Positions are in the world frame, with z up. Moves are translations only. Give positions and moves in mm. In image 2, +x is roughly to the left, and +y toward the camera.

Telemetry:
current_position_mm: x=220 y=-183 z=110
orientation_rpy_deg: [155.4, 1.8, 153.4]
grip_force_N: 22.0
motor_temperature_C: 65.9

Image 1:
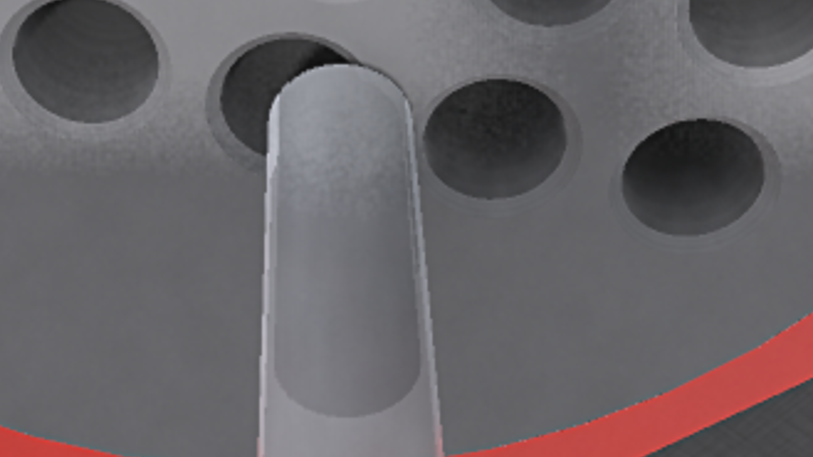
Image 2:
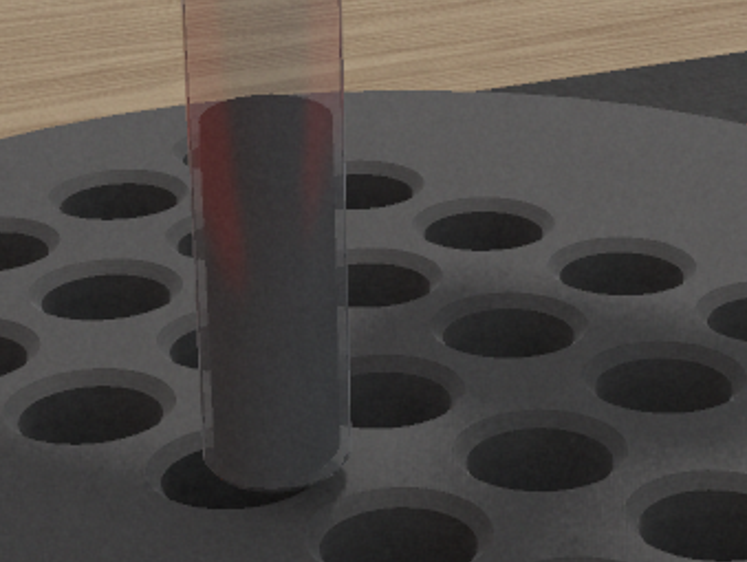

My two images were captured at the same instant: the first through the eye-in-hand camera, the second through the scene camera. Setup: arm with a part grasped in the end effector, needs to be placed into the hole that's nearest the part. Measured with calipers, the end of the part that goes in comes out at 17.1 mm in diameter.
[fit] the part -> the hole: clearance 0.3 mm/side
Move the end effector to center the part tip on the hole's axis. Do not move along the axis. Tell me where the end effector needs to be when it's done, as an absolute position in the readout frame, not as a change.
x=225 y=-186 z=110
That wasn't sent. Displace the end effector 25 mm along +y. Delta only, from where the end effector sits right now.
x=0 y=25 z=0
